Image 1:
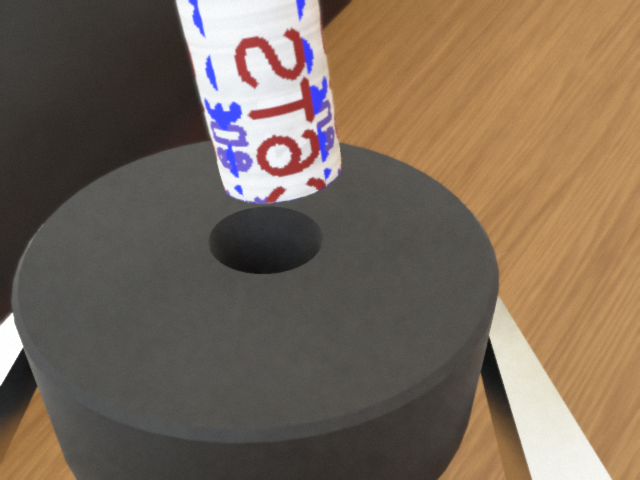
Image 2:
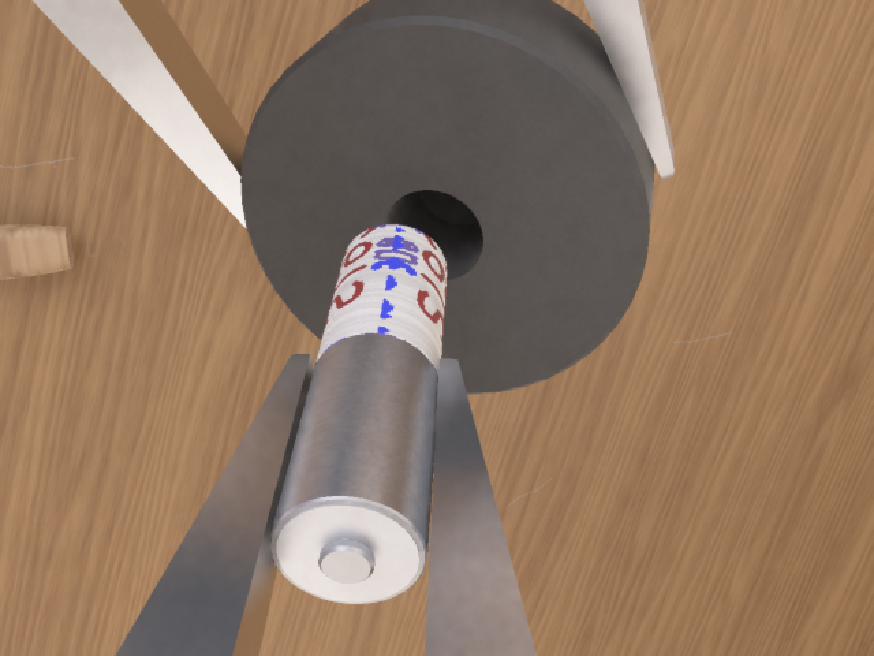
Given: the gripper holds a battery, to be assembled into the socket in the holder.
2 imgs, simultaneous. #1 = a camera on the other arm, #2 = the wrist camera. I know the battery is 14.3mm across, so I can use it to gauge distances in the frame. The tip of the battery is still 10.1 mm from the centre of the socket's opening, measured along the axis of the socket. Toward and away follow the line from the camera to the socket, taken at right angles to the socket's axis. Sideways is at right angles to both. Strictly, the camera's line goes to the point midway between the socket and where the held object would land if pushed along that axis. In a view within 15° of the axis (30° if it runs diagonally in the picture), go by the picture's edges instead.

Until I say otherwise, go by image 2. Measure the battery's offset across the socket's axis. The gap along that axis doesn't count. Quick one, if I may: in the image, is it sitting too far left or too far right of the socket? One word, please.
left
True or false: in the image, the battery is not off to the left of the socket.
False
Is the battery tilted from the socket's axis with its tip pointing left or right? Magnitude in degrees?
left, 10 deg
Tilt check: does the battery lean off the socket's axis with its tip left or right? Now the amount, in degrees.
left, 10 deg
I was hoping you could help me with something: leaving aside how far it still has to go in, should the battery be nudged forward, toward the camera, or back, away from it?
forward
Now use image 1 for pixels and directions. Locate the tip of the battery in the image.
(283, 176)
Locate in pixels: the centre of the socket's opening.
(266, 237)
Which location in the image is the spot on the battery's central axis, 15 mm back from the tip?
(258, 51)
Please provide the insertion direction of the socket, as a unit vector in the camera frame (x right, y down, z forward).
[-0.01, 0.81, 0.59]
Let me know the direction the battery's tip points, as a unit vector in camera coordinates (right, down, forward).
[0.15, 0.85, 0.51]
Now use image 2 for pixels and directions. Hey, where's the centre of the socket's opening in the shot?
(433, 236)
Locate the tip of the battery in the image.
(394, 269)
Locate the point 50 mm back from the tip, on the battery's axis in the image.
(347, 556)
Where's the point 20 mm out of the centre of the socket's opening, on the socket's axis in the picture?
(396, 311)
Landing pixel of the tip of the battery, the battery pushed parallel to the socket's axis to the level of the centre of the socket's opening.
(413, 234)
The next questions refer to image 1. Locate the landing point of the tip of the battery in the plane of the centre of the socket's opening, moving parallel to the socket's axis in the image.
(285, 244)
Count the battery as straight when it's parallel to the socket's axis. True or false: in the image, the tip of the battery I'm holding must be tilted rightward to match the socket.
False
